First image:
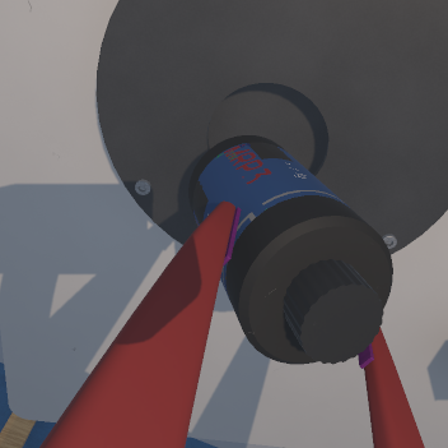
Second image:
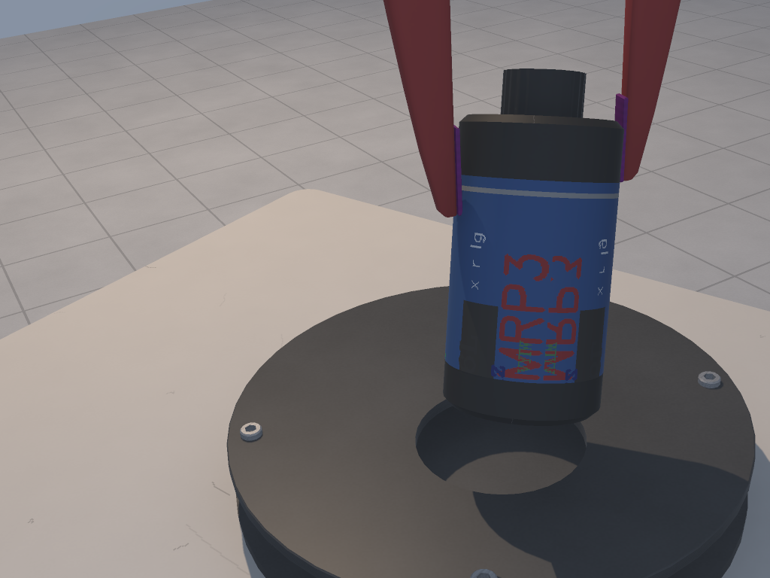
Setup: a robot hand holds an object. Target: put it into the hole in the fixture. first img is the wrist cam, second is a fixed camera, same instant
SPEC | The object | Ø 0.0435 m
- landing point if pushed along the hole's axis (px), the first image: [248, 164]
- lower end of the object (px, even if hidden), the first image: [243, 187]
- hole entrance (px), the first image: [267, 142]
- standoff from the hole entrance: 20.9 mm
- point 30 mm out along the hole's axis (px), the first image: [262, 173]
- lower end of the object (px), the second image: [520, 404]

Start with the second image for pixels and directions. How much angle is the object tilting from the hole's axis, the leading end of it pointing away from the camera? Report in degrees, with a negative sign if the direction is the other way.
-21.0
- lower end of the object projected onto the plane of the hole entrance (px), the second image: [520, 463]
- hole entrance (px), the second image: [500, 436]

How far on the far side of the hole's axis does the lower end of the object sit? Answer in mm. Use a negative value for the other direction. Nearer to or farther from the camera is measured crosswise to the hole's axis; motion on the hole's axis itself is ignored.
-12.2
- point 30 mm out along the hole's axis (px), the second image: [498, 353]
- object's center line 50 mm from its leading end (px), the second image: [533, 226]

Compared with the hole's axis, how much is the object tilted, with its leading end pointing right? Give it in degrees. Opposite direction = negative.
-4.4

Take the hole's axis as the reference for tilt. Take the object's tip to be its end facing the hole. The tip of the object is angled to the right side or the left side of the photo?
It is angled to the left side.
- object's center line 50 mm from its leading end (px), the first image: [285, 245]
